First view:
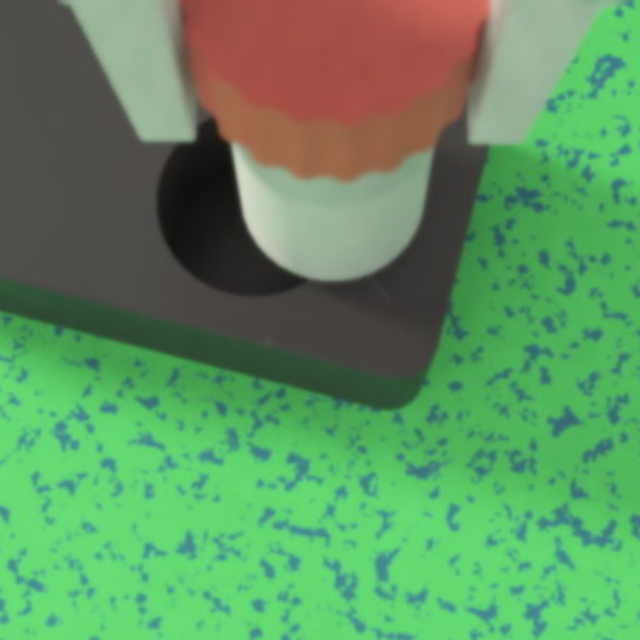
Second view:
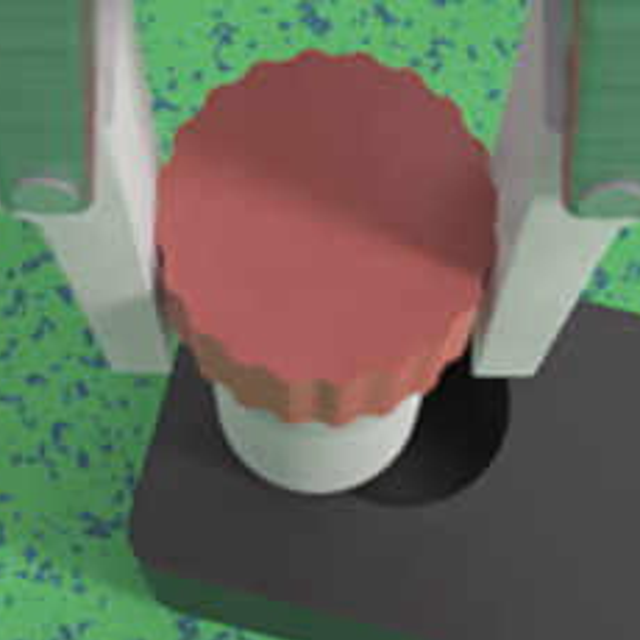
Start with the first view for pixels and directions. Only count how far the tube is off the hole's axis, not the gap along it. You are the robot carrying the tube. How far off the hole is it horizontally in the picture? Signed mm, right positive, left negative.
+10.1 mm

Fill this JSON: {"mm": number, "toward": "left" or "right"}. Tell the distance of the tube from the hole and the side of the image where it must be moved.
{"mm": 10.1, "toward": "left"}

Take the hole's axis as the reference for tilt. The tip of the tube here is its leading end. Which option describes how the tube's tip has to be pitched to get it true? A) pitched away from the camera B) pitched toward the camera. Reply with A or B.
A

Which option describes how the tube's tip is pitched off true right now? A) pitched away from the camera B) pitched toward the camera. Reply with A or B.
B

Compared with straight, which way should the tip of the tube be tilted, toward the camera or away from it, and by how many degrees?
Away from the camera, 3°

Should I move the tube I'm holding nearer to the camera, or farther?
I should move it farther.

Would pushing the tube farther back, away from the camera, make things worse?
No

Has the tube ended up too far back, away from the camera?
No
